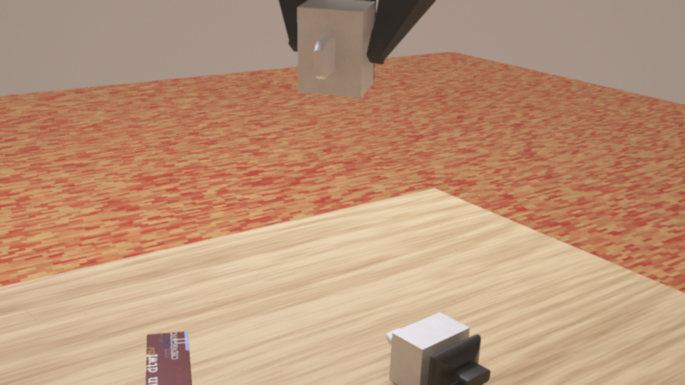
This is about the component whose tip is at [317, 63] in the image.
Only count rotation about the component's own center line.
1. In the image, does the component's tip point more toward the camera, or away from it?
Toward
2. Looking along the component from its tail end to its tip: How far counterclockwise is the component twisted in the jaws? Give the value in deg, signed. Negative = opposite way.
-3
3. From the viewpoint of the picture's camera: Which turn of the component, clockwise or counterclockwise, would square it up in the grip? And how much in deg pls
3° clockwise
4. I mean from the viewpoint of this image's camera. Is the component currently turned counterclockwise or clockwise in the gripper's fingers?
Counterclockwise
